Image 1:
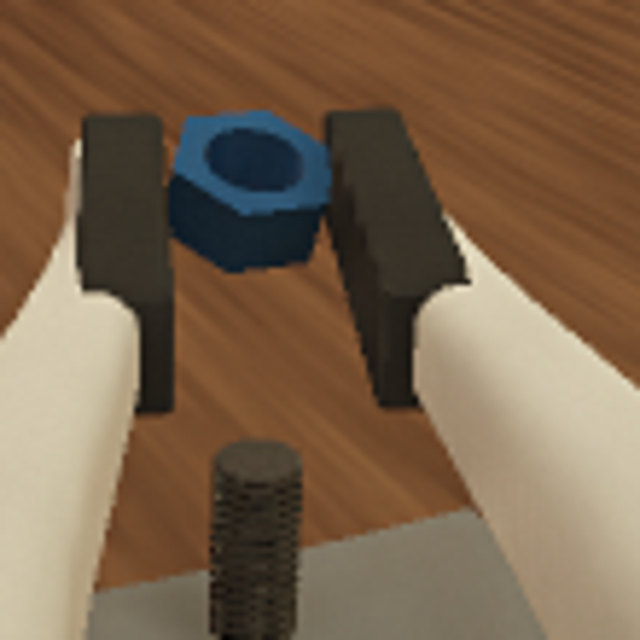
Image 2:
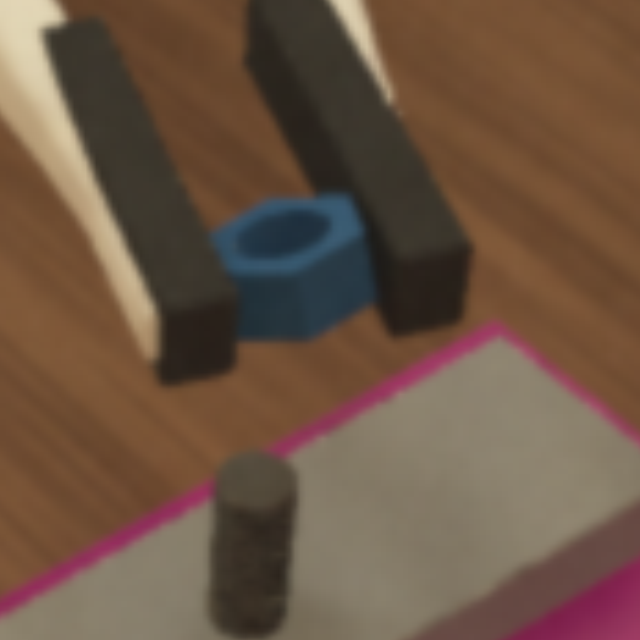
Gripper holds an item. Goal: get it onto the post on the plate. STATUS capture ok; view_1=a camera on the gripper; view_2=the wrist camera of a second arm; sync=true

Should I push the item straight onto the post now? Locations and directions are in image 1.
Not yet. Swing the item's upper end 10 degrees to the left and 18 degrees away from the viewer, pivoting on its lower end. Move the item 2 mm to the right and 1 mm toward the viewer. Then slide it straight on.
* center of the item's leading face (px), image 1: [239, 222]
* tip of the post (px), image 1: [257, 458]
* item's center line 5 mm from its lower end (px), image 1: [251, 177]
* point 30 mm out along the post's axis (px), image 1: [265, 142]
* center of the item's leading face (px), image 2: [297, 304]
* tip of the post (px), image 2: [256, 478]
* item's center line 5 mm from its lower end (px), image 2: [286, 253]
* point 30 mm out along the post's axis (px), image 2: [275, 226]
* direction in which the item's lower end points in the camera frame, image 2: [0.27, 0.77, 0.57]
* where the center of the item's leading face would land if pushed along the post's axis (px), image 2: [282, 486]
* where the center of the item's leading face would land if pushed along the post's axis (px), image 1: [234, 449]
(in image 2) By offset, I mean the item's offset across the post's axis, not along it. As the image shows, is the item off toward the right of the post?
Yes
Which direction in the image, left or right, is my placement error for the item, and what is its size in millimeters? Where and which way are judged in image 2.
Right, 2 mm
